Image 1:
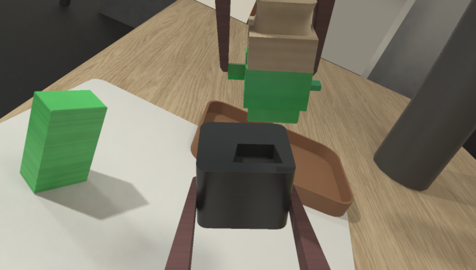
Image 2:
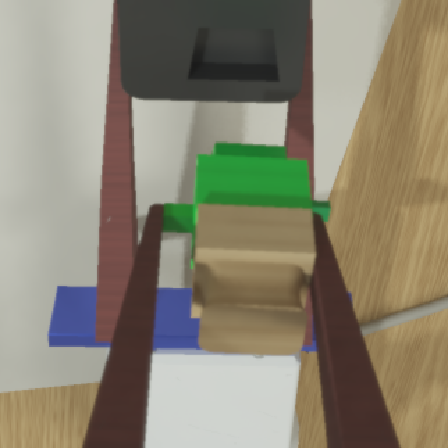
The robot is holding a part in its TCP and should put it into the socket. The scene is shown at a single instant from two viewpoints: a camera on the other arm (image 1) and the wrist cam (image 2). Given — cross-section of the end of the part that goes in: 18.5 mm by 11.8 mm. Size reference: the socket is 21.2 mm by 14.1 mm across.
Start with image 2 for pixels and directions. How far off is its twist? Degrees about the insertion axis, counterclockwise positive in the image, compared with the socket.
-2

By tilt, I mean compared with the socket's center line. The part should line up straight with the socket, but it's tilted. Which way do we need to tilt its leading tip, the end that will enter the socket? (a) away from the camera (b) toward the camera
a

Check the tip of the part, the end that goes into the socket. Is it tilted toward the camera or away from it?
Toward the camera

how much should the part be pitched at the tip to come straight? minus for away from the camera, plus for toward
-3°

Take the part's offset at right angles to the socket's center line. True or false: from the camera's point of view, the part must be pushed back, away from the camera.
False

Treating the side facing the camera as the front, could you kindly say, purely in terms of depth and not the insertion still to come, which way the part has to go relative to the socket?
Toward the front

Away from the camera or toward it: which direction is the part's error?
Away from the camera.

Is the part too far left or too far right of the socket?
right
